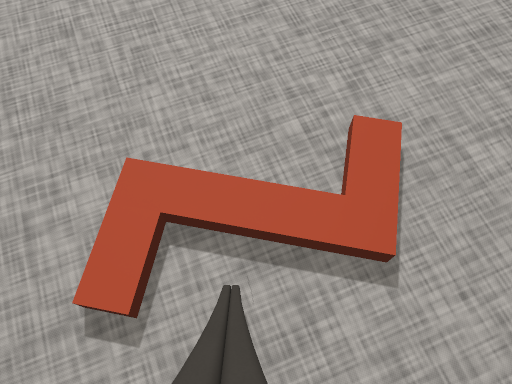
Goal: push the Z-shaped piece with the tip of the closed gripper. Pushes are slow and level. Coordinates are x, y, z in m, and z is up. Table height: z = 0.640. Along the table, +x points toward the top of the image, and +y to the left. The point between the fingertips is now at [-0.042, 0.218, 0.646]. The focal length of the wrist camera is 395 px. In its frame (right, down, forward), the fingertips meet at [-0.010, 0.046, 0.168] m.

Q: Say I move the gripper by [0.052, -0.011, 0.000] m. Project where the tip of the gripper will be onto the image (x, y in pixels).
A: [256, 190]

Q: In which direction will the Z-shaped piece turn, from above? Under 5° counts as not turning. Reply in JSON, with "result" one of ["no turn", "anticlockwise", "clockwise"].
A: {"result": "no turn"}
